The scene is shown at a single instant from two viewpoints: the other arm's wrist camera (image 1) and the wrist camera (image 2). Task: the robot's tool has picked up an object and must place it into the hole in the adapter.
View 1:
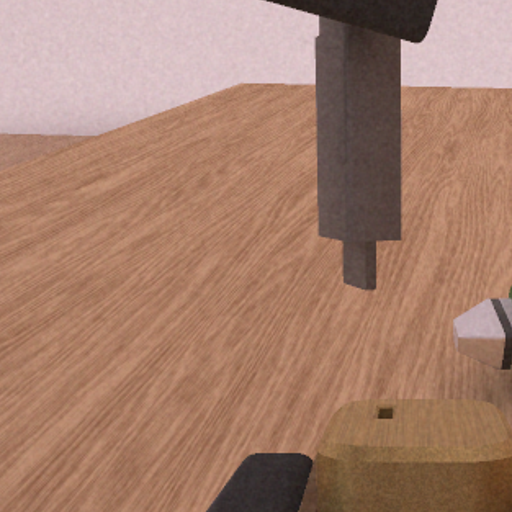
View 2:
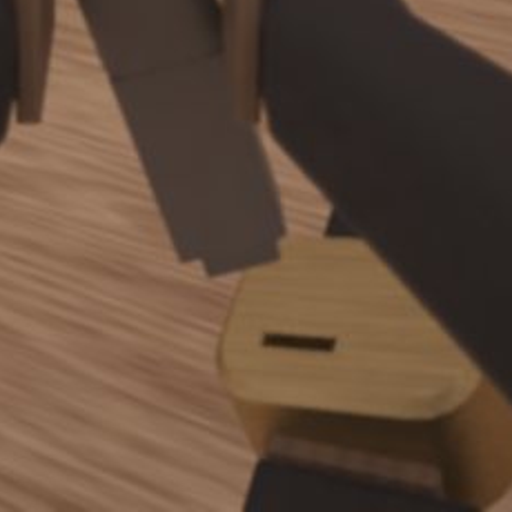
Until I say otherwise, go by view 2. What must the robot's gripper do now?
Swing the object's back end 3.3° left and 2.5° away from the camera, pivoting on its tip. Twist it 24.1° clockwise, as seen from its back end. Move the object 1.8 mm right and 2.4 mm away from the camera. Then push it straight in.
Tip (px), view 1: (359, 286)
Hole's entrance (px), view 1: (385, 411)
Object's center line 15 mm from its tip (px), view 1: (357, 155)
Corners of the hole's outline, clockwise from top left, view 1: (379, 405), (393, 405), (391, 418), (376, 418)
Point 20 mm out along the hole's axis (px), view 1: (385, 240)
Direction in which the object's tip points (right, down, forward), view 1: [0.00, 0.99, 0.14]
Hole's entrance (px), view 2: (297, 339)
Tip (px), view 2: (244, 264)
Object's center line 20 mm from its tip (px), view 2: (189, 114)
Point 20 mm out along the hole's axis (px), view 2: (236, 202)
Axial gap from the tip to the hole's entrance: 14.6 mm
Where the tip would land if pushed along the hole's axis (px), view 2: (289, 364)
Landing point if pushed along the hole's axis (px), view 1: (359, 411)
